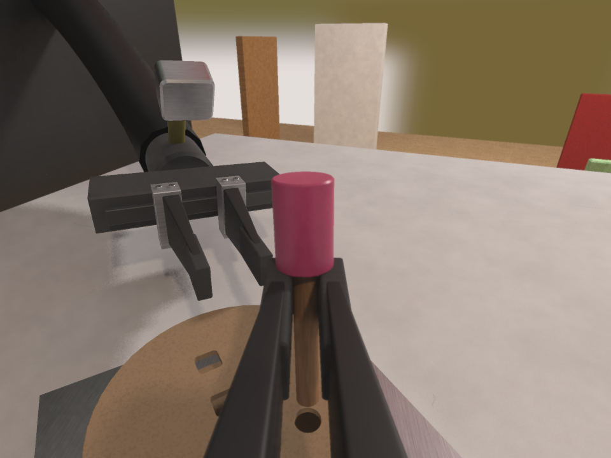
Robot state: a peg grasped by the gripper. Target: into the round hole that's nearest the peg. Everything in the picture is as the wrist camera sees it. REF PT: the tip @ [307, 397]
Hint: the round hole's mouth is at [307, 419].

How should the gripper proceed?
Tilt the peg's top 7° nearer to the camera, pivoting on its tip. Move the peg 1.4 mm nearer to the camera. Then slide it straight in.

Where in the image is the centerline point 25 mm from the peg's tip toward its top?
[306, 339]

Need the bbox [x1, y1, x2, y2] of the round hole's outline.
[294, 407, 321, 432]

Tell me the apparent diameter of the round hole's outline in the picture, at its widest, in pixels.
27

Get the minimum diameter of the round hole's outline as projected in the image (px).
25

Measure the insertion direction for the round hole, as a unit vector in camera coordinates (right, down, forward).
[0.00, 0.89, 0.46]

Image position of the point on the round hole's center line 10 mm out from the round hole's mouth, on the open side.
[307, 401]

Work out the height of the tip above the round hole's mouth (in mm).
10.3

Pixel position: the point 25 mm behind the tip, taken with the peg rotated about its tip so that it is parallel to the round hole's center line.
[307, 346]

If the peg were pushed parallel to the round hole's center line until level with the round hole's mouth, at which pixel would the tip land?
[307, 416]
